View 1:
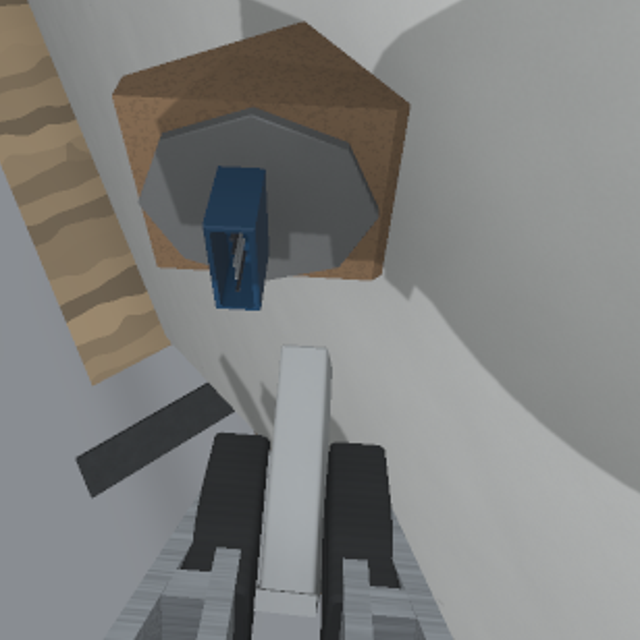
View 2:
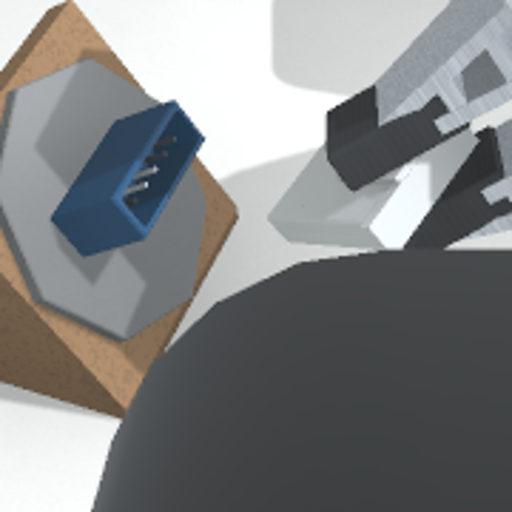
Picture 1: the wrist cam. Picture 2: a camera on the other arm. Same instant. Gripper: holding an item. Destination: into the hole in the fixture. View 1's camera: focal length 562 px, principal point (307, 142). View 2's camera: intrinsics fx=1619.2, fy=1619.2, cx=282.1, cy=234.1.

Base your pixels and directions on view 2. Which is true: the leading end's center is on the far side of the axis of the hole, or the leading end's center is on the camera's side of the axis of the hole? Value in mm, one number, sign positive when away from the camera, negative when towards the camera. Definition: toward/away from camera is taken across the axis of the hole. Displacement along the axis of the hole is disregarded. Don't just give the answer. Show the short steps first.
View 2: leading end at (315, 179), hole at (161, 167)
View 1: leading end at (309, 356), hole at (233, 272)
Let g be the gap along the axis, d the offset away from view 2's camera, and s the offset downward in view 2
s ≈ 10.2 mm
In view 2 it looks 24.7 mm out along the axis: 0.74 g + 0.67 d - 0.02 s = 24.7
In view 1 it looks 10.9 mm out along the axis: 0.82 g - 0.54 d + 0.2 s = 10.9
Solving: g = 20.4 mm, d = 14.6 mm
Answer: 14.6

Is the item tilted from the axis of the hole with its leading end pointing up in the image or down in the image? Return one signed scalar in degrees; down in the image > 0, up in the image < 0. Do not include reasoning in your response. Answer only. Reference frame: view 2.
-10

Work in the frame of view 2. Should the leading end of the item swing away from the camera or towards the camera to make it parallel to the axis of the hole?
towards
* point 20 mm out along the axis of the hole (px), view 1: (214, 369)
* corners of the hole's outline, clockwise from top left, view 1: (209, 231), (248, 233), (254, 308), (220, 306)
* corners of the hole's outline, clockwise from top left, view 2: (177, 108), (200, 137), (145, 228), (120, 198)
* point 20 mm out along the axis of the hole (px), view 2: (246, 139)
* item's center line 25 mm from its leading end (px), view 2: (406, 182)
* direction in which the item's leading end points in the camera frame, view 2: [-0.57, -0.04, 0.82]
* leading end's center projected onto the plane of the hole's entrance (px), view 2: (230, 205)
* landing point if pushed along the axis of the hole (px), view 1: (316, 254)

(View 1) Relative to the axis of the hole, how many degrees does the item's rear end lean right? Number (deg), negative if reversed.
2

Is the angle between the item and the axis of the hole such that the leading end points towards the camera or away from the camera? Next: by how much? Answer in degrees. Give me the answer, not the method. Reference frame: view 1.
towards, 21°
